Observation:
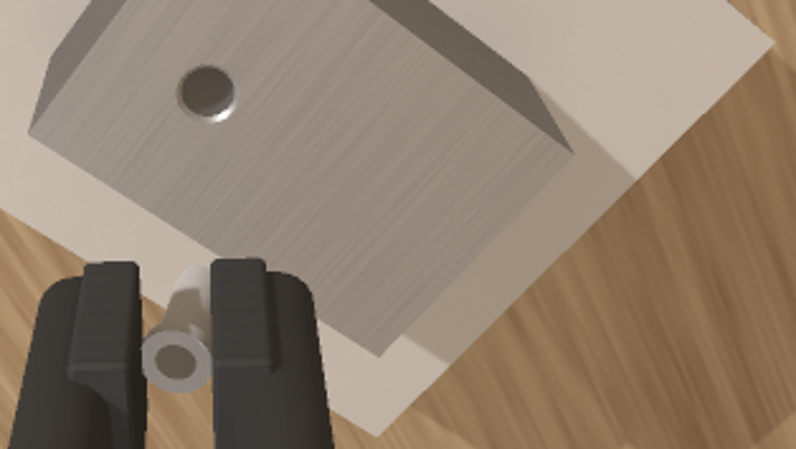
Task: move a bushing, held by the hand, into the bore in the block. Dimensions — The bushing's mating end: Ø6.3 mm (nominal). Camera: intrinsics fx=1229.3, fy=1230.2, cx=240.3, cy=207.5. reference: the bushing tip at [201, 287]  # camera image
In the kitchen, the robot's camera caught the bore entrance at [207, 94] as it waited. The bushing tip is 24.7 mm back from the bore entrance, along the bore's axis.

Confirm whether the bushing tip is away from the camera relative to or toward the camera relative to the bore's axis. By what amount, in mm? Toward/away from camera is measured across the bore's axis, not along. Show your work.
Leading end at [201, 287], bore at [207, 94]
Gap along the axis ≈ 24.7 mm
Pushed straight in, it lands at [202, 194]
Its miss has a component of 100.2 px away from the camera
Scale that way ≈ 6.51 px/mm
Offset = 100.2 / 6.51 = 15.4 mm
Final answer: away, 15.4 mm

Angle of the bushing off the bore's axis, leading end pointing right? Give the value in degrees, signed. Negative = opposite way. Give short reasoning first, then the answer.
Leading end at [201, 287]
10 mm back along its center line: [186, 332]
If it were straight, that would be at [201, 333]
The difference has a component of 15.4 px left
At about 8.56 px/mm, that's 15.4 / 8.56 = 1.8 mm
Its back end leans asin(1.8 / 10) = 10° that way, so its leading end points right
Final answer: 10

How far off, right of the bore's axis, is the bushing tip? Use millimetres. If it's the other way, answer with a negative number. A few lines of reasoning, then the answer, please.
Leading end at [201, 287], bore at [207, 94]
Gap along the axis ≈ 24.7 mm
Pushed straight in, it lands at [202, 194]
Its miss has a component of 5.7 px left
Scale that way ≈ 7.21 px/mm
Offset = 5.7 / 7.21 = 0.8 mm
Final answer: -0.8

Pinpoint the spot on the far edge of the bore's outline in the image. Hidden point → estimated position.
[207, 118]

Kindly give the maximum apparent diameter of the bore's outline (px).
53 px

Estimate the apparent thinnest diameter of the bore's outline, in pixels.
49 px

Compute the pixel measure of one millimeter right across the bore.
7.4

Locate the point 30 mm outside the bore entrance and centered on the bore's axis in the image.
[208, 198]
